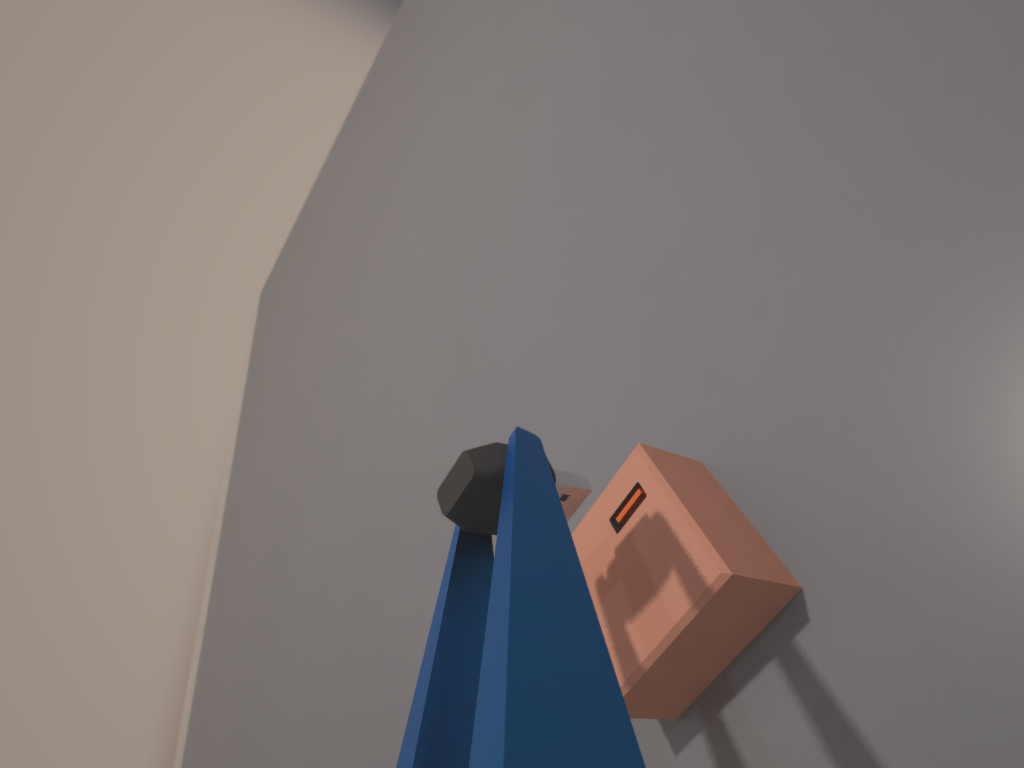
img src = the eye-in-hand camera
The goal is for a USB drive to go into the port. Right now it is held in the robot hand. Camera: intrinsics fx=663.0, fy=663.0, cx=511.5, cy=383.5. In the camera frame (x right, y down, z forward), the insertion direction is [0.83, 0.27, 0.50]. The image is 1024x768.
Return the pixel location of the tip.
x=573, y=501
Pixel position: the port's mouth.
x=627, y=508
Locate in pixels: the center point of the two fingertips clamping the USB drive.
x=498, y=469
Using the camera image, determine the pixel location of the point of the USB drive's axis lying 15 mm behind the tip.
x=516, y=492
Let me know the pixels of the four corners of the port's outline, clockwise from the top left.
x=637, y=481, x=647, y=495, x=617, y=534, x=608, y=519
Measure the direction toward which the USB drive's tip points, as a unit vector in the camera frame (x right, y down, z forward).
[0.80, 0.22, 0.56]
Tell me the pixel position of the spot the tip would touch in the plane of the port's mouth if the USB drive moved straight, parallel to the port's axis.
x=633, y=515
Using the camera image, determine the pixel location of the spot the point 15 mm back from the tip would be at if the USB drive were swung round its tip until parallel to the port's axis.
x=515, y=488
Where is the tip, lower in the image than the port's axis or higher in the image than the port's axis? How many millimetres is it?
1.4 mm lower
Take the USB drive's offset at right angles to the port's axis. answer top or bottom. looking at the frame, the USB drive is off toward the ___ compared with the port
bottom
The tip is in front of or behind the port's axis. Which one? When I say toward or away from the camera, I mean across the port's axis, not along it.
In front
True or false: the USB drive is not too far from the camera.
True
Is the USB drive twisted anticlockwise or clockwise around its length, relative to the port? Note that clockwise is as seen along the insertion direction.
Clockwise
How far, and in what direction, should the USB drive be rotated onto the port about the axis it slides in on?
4 degrees counterclockwise
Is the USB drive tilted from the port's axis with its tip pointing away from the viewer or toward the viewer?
Away
